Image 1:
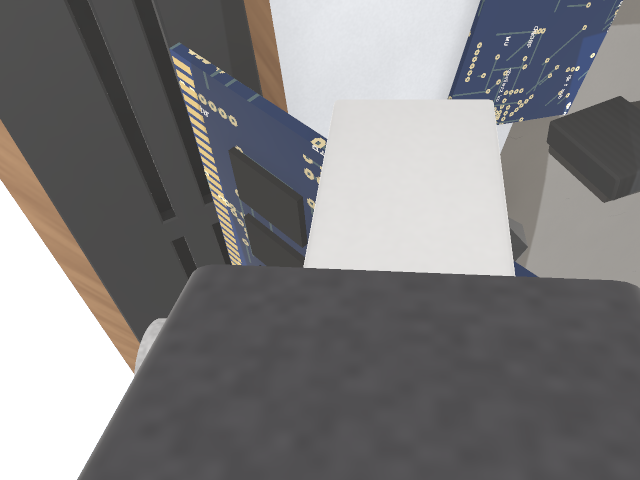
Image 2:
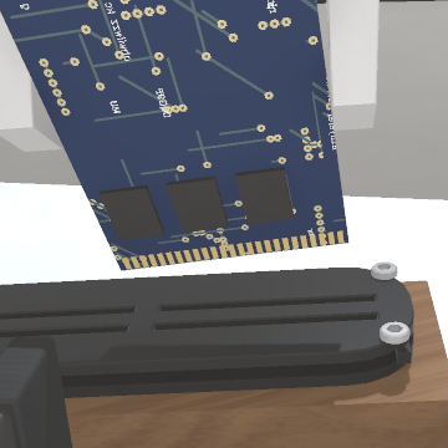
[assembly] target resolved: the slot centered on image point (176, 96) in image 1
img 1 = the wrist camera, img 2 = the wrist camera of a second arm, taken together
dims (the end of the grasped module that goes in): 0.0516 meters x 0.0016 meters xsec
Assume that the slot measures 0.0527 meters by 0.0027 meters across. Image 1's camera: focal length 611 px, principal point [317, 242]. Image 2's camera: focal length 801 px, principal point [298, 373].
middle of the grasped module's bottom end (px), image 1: [211, 181]
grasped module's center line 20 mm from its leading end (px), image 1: [299, 250]
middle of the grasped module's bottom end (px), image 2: [233, 255]
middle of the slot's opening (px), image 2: [264, 320]
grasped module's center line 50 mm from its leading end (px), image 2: [172, 51]
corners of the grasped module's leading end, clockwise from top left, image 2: [124, 266], [345, 238], [346, 243], [124, 271]
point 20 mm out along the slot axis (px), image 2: [257, 242]
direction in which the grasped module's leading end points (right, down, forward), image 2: [0.15, 0.59, 0.79]
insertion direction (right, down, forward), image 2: [0.06, 0.83, 0.55]
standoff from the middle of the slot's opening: 16.8 mm
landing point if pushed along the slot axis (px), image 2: [241, 320]
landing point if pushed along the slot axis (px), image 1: [180, 124]
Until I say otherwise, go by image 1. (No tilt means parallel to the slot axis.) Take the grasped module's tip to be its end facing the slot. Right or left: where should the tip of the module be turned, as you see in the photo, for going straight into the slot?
right
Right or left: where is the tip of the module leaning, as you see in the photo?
left
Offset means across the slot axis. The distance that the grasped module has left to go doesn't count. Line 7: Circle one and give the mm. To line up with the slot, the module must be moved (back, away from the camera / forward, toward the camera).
Forward, toward the camera, 5.4 mm
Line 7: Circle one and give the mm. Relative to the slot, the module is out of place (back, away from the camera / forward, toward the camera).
Back, away from the camera, 5.4 mm
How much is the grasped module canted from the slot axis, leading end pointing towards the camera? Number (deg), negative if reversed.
8
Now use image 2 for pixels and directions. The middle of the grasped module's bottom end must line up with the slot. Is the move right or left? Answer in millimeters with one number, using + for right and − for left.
5.5
